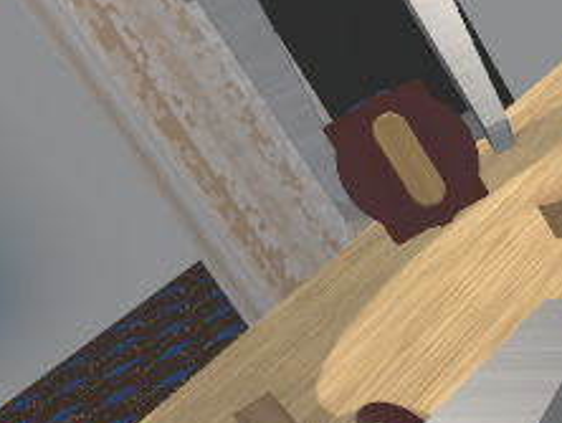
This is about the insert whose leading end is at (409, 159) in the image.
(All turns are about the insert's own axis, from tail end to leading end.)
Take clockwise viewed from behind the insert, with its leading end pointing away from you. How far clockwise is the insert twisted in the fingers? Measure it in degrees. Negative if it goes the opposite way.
3.9
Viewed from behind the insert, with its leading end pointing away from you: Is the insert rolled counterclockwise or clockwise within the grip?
Clockwise
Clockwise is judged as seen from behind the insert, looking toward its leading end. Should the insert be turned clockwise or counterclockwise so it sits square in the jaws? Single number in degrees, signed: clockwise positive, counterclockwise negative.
-3.9
